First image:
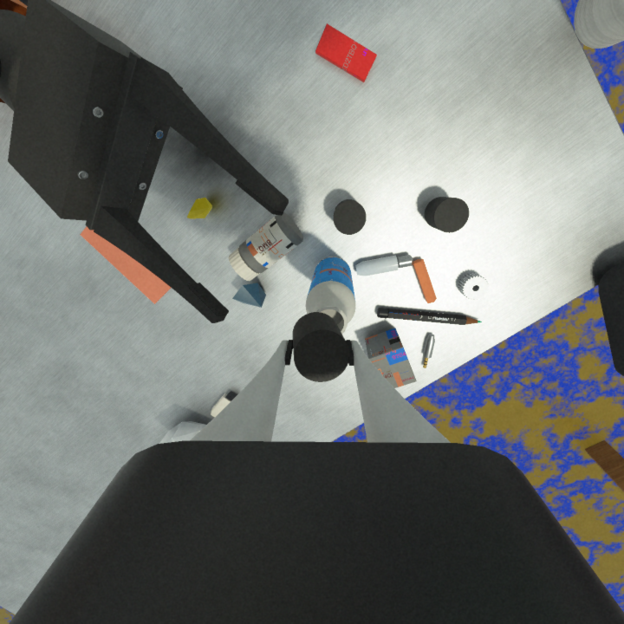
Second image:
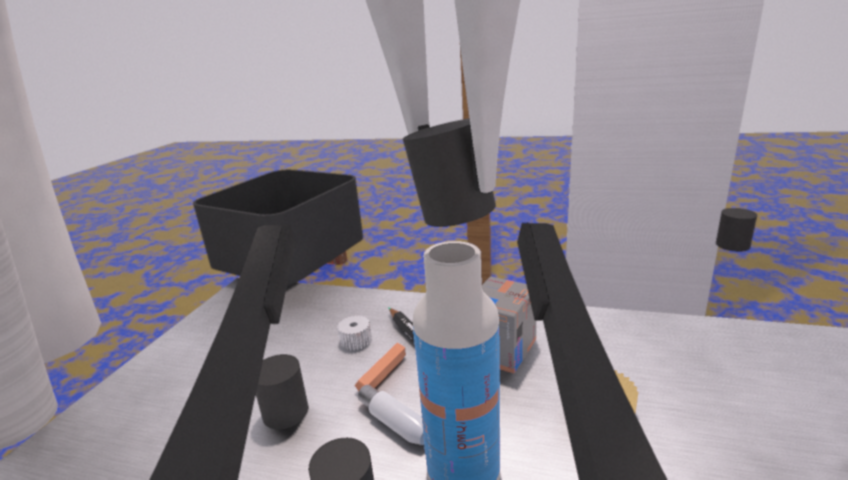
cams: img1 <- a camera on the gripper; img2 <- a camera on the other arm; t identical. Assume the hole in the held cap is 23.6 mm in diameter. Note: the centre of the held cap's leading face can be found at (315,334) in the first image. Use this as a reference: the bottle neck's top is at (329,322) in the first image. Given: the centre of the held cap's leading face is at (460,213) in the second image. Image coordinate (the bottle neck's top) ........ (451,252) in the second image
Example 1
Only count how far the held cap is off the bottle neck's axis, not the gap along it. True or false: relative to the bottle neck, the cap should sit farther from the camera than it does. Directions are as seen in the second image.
True
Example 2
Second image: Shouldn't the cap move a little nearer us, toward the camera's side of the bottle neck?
No
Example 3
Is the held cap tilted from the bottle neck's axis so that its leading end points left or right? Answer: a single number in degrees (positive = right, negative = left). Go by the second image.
10.4
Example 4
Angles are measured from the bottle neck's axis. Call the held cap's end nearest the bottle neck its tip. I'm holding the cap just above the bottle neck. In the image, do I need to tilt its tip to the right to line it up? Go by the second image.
No
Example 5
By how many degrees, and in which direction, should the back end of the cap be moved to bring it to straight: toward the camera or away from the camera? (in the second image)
3.7°, toward the camera
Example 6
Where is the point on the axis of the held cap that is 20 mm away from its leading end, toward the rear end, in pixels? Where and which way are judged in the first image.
(319,347)
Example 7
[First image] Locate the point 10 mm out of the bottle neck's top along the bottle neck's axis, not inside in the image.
(329,329)
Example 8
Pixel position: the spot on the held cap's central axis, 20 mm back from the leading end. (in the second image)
(447,160)
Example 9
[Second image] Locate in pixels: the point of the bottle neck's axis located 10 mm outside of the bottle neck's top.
(450,229)
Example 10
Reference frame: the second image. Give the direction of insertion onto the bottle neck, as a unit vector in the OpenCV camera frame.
[0.08, 0.92, 0.39]
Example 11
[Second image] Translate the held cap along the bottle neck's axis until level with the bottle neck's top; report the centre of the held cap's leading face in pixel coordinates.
(462,259)
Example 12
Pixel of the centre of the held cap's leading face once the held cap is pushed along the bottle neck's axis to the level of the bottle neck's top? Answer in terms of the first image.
(317,321)
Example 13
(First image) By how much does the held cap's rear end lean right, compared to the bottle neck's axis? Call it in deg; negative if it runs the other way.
8.6
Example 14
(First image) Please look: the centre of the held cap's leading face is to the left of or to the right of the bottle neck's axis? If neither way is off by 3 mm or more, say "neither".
Left
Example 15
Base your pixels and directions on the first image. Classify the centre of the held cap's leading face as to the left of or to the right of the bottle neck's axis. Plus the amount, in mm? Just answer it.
7.4 mm left
